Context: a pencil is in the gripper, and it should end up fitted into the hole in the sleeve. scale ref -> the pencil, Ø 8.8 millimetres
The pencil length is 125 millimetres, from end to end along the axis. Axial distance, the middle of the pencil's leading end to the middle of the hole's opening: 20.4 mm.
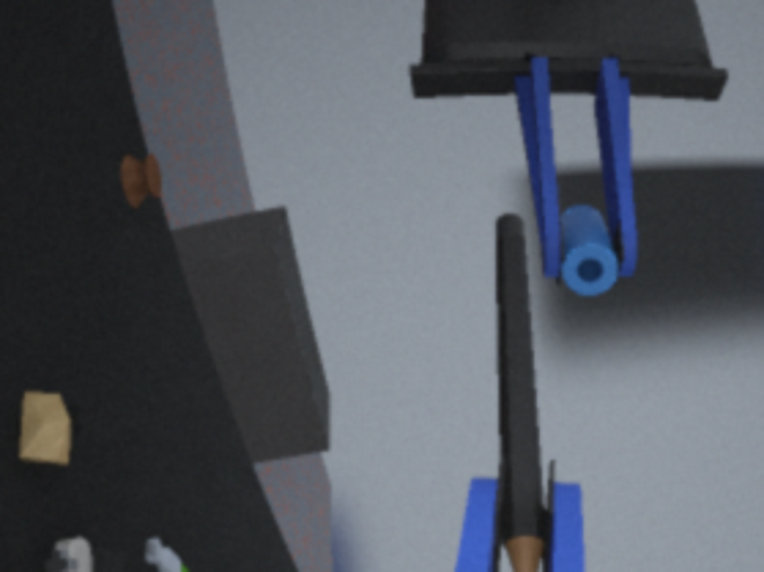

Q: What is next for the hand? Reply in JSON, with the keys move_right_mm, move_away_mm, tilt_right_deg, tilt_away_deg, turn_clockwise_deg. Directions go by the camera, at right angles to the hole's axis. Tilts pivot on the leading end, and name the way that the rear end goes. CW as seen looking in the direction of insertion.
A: {"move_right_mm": 24.4, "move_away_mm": 25.9, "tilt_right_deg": -1, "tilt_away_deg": -16, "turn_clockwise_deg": 0}
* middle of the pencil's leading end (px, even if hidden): [509, 223]
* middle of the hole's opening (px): [590, 270]
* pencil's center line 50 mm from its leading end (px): [514, 332]
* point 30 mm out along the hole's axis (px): [597, 306]
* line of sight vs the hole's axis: 21.9 degrees
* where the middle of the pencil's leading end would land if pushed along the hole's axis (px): [511, 204]
